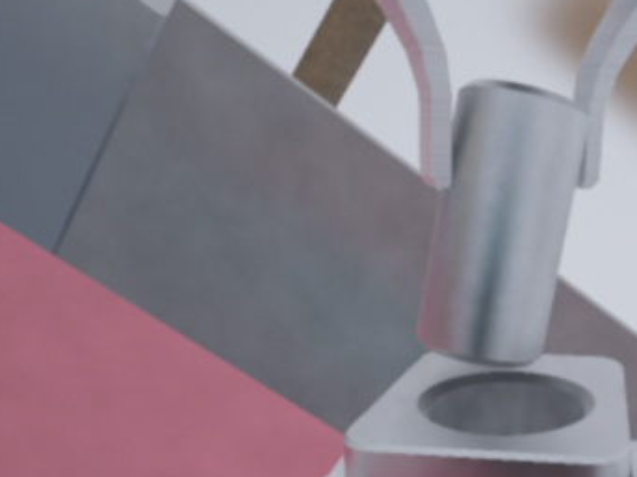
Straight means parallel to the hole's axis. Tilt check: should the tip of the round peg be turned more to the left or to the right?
right
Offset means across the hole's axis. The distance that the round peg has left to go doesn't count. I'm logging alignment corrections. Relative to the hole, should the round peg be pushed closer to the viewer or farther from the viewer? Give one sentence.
It should be pushed closer to the viewer.
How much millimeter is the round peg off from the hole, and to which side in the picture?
6.3 mm to the left
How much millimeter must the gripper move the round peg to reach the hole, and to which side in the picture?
6.3 mm to the right
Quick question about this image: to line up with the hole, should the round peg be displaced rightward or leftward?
It should be displaced rightward.
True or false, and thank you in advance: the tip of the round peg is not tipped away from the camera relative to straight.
True
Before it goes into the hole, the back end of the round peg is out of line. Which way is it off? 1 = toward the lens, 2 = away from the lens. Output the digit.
2
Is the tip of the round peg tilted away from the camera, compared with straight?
No
